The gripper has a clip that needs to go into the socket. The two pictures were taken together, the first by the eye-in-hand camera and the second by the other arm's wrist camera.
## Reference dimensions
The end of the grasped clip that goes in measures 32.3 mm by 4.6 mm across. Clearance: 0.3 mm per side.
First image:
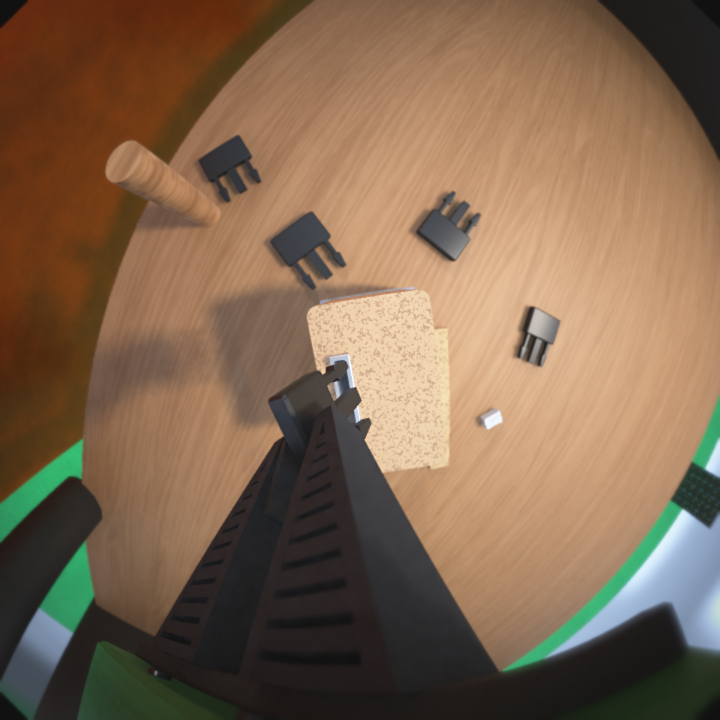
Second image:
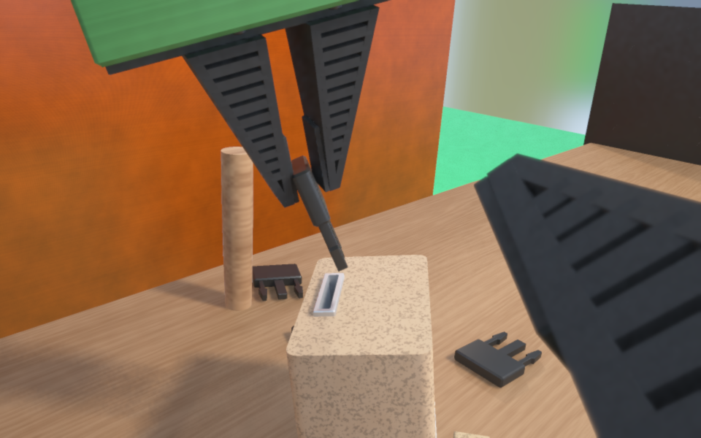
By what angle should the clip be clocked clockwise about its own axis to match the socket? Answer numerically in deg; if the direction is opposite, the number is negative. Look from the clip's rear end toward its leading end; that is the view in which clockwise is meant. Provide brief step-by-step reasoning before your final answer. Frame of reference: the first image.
Across its leading end, its midline runs from x=341, y=362 to x=367, y=425
Matched to the socket, that would run from x=348, y=360 to x=360, y=425
So it's rolled about 13° anticlockwise
Answer: 13

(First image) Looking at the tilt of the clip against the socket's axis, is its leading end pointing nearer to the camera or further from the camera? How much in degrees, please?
nearer, 6 degrees

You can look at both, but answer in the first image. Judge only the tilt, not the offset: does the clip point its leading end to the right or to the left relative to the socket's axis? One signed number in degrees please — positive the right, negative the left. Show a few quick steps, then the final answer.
Leading end at x=354, y=394
30 mm back along its center line: x=324, y=428
If it were straight, that would be at x=351, y=426
The difference has a component of 26.6 px to the left
At about 3.08 px/mm, that's 26.6 / 3.08 = 8.6 mm
Its rear end leans asin(8.6 / 30) = 17° that way, so its leading end points to the right
Answer: 17

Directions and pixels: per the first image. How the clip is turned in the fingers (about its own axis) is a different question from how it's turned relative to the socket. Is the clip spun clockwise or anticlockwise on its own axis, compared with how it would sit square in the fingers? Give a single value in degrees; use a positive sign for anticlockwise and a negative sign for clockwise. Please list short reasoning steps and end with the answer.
Across its leading end, its midline runs from x=341, y=362 to x=367, y=425
Square in the fingers, that would run from x=333, y=366 to x=375, y=422
So it's rolled about 16° clockwise
Answer: -16

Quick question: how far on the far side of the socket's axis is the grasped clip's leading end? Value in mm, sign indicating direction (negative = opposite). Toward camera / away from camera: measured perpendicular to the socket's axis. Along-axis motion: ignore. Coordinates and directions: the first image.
-5.8

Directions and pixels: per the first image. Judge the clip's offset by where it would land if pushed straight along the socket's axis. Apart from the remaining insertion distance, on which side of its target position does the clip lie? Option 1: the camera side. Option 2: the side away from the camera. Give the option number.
1

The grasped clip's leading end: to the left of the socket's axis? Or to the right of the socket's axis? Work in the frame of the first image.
right
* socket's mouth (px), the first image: x=345, y=394
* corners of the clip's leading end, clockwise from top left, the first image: x=336, y=363, x=346, y=360, x=372, y=424, x=362, y=426
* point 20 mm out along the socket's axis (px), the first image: x=342, y=411
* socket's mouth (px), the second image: x=329, y=290
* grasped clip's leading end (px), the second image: x=339, y=258
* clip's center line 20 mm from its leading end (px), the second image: x=322, y=218
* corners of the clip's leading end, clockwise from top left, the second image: x=332, y=249, x=341, y=245, x=348, y=267, x=338, y=271
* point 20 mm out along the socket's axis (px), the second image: x=325, y=249
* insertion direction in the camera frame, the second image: [0.08, 0.94, 0.34]
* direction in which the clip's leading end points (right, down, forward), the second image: [0.38, 0.88, 0.29]
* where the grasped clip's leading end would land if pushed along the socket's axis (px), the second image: x=342, y=286
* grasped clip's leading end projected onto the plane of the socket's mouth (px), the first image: x=355, y=384
